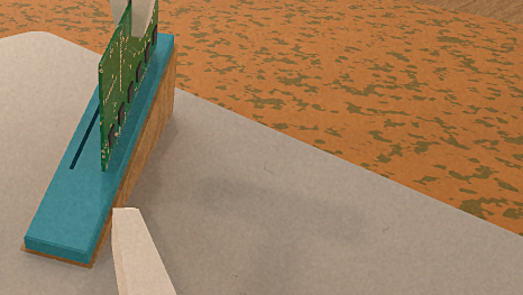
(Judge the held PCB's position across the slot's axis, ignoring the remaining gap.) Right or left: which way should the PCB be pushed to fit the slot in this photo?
It should be pushed to the left.
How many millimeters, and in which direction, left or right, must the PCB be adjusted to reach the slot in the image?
13.5 mm, left
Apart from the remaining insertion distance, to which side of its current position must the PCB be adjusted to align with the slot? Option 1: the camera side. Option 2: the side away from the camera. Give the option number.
2
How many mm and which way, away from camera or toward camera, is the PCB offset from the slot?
3.1 mm toward the camera.
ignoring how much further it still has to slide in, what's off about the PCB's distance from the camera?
it's too close
